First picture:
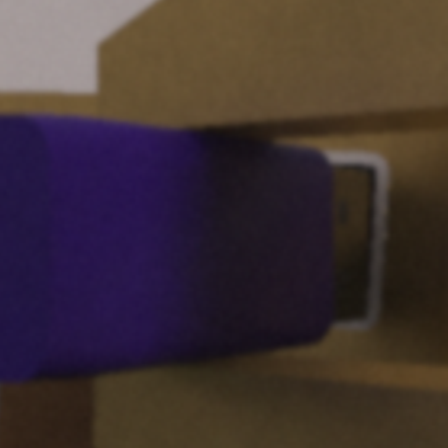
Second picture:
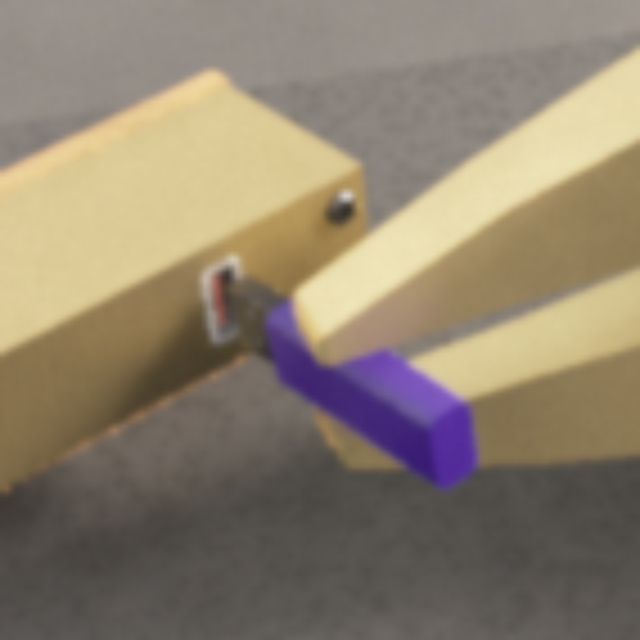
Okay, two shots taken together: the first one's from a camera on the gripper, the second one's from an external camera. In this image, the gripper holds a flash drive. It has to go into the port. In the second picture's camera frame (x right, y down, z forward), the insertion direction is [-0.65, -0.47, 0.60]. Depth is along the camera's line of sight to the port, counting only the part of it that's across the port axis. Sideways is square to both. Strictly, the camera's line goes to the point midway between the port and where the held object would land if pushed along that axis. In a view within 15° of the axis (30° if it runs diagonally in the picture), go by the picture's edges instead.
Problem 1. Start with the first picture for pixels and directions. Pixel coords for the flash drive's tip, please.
x=342, y=245

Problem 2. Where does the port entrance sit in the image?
x=342, y=239

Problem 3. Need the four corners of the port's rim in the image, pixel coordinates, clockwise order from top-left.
x=317, y=161, x=378, y=164, x=368, y=319, x=308, y=313

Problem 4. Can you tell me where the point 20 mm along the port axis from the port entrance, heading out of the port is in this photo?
x=237, y=239

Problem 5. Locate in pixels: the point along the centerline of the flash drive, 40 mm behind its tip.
x=92, y=247

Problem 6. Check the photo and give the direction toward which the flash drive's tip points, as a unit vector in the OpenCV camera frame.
[0.52, 0.01, 0.85]

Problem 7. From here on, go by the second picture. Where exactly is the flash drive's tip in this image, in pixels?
x=243, y=307

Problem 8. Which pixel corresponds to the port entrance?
x=225, y=300

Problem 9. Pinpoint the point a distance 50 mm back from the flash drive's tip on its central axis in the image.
x=447, y=441

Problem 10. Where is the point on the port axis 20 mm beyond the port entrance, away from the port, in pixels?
x=302, y=352

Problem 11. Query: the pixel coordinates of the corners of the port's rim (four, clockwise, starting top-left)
x=207, y=275, x=233, y=261, x=242, y=326, x=217, y=339

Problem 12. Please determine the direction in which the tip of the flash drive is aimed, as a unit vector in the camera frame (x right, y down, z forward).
[-0.66, -0.46, 0.59]

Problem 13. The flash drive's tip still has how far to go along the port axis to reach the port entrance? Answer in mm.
3.2 mm

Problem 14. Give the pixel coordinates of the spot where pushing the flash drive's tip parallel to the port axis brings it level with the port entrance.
x=231, y=299

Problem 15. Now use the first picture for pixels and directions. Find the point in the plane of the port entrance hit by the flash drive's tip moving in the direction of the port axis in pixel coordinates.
x=357, y=245

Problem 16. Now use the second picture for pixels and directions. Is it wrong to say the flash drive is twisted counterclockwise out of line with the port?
No

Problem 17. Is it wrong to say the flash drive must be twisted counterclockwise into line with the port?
Yes

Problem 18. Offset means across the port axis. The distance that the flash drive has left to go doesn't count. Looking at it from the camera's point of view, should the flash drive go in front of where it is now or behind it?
front

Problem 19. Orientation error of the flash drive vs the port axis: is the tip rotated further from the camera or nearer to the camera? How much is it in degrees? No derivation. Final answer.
0 degrees

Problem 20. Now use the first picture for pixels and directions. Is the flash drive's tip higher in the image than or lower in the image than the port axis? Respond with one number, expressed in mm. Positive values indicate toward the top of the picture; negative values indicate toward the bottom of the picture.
-0.5

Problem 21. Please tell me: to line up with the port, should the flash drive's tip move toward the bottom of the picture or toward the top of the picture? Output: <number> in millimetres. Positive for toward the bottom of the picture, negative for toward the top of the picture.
-0.5
